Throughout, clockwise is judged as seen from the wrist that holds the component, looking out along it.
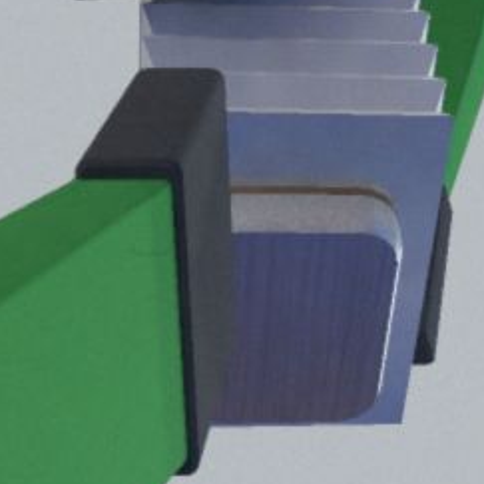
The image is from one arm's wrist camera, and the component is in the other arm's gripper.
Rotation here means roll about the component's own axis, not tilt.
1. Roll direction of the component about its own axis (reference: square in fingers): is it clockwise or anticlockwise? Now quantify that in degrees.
20 degrees anticlockwise

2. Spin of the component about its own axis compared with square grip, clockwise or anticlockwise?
Anticlockwise

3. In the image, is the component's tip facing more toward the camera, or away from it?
Toward
